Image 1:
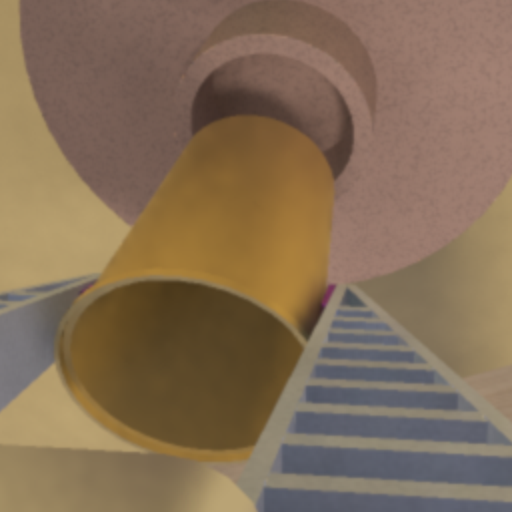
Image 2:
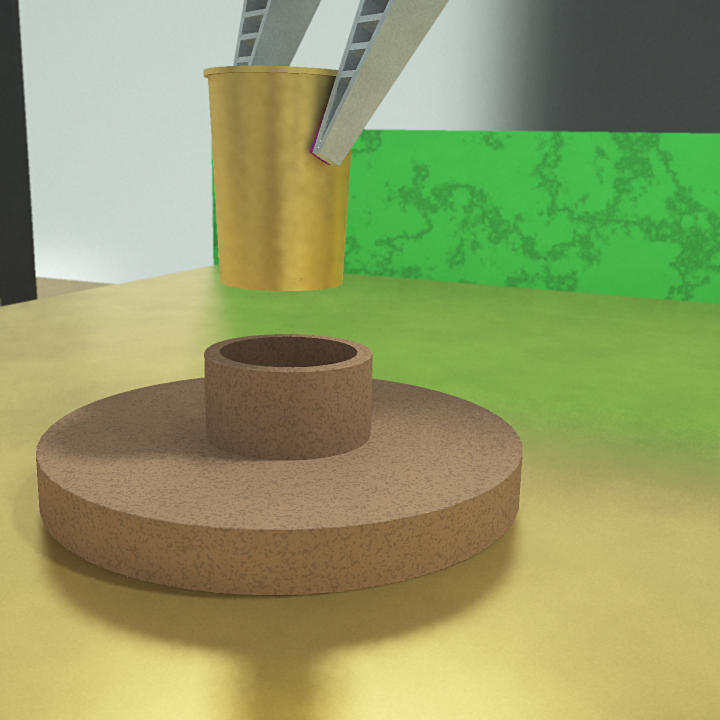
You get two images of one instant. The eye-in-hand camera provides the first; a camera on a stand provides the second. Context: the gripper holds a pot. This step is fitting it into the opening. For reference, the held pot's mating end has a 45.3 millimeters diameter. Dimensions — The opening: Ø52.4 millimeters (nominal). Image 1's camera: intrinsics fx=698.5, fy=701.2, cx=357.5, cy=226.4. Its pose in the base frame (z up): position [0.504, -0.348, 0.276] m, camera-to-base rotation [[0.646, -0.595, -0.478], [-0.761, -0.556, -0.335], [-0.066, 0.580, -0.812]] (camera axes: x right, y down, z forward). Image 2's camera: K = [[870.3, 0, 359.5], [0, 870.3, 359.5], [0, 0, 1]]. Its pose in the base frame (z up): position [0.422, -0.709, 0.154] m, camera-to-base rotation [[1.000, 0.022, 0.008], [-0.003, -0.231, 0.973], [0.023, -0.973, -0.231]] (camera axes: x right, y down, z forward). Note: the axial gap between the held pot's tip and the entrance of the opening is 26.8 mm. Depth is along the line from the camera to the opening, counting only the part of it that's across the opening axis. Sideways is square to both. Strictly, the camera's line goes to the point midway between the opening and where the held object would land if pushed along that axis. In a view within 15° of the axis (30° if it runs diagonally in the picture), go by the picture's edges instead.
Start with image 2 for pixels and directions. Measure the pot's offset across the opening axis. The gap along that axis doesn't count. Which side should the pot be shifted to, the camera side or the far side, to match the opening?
The far side, 2 mm.
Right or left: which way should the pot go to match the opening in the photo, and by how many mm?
Right, 3 mm
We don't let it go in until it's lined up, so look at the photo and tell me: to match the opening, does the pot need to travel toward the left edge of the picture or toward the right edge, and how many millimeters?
Toward the right edge, 3 mm
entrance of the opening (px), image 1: [272, 132]
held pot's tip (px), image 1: [256, 186]
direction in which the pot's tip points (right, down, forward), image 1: [0.07, -0.58, 0.81]
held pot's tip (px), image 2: [281, 281]
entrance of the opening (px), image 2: [289, 350]
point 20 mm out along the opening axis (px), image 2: [289, 299]
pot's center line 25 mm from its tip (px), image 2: [282, 213]
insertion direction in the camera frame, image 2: [-0.02, 0.97, 0.23]
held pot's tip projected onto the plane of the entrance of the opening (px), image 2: [281, 351]
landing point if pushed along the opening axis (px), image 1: [272, 141]
